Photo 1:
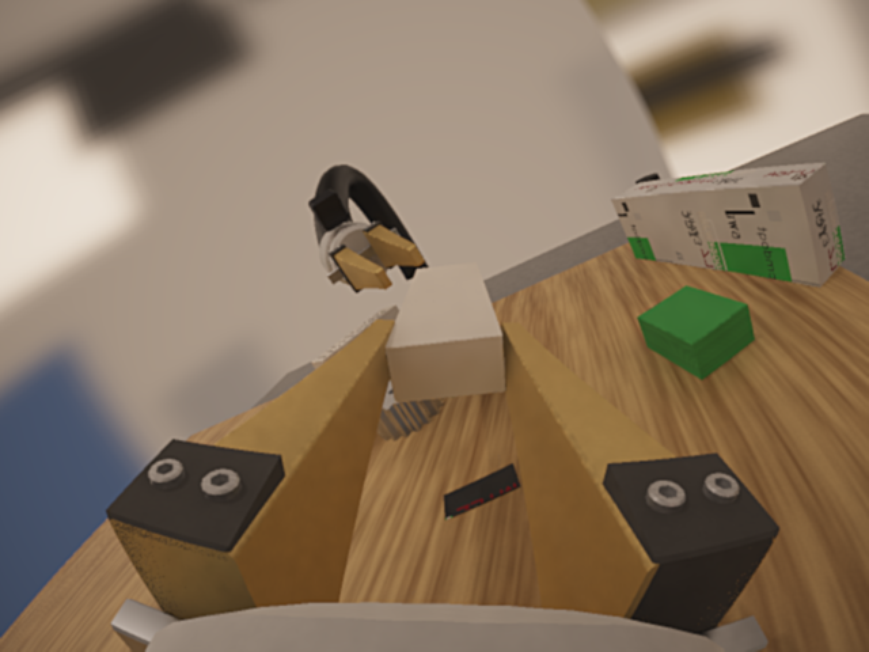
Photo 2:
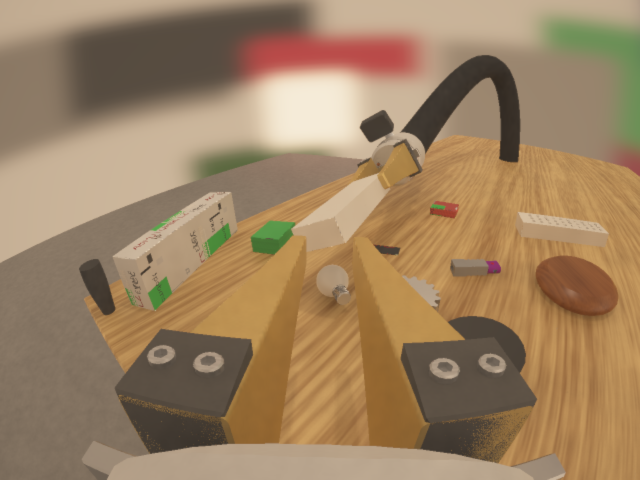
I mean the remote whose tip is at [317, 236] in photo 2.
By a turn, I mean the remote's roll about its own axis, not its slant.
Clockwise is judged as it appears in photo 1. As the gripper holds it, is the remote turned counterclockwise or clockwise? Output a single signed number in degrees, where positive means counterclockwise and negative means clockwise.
8
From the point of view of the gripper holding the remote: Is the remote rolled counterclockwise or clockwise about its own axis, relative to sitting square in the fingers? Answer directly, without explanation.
counterclockwise
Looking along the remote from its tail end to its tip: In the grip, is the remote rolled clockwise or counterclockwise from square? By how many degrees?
counterclockwise, 8°
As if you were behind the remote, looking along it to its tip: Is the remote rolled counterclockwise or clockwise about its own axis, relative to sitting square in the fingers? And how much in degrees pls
counterclockwise, 8°
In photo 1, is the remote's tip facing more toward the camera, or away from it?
away
